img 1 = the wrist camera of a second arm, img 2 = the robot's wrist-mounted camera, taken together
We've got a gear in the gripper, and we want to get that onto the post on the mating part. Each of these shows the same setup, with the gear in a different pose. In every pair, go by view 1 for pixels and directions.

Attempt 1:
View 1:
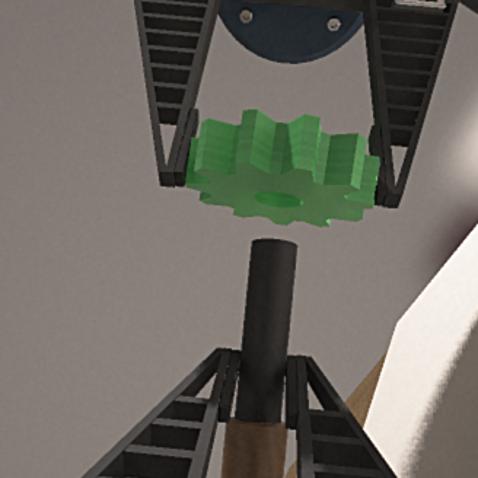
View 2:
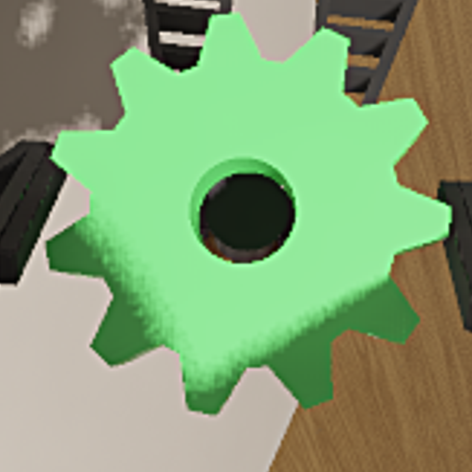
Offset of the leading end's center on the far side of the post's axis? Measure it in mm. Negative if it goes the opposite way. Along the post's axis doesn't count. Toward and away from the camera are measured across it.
2.4
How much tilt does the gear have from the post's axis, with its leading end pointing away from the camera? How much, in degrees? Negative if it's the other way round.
1
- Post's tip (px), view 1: (274, 244)

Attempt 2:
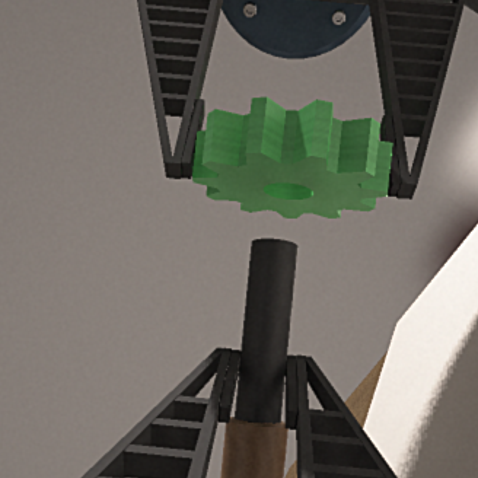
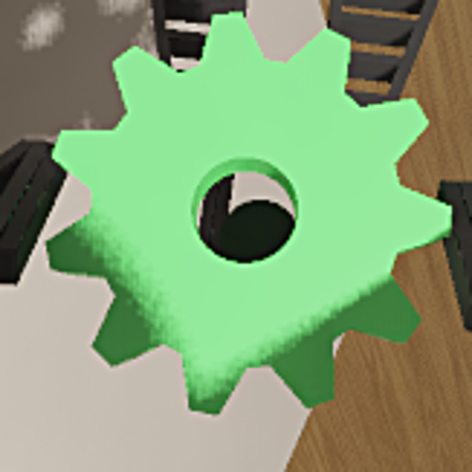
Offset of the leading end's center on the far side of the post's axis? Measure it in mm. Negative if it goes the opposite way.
-1.5
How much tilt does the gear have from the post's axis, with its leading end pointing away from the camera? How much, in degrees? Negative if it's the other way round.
1
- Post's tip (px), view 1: (274, 244)

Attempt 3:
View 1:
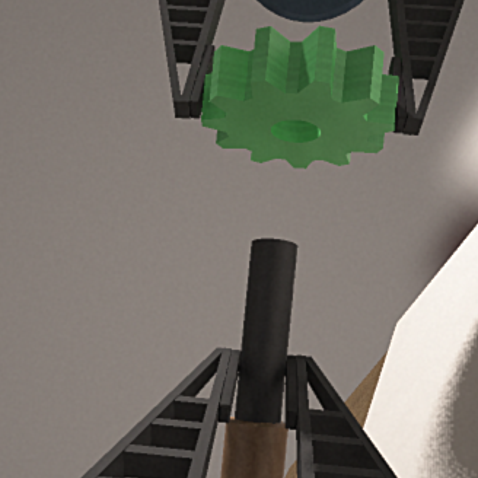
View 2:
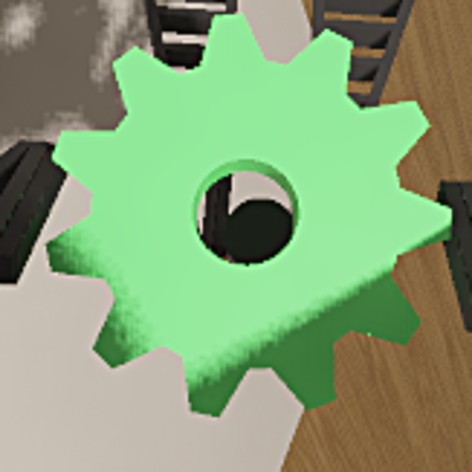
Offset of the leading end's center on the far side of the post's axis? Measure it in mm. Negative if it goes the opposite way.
0.2
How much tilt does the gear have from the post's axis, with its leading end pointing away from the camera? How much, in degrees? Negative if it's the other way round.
0
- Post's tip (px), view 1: (274, 244)
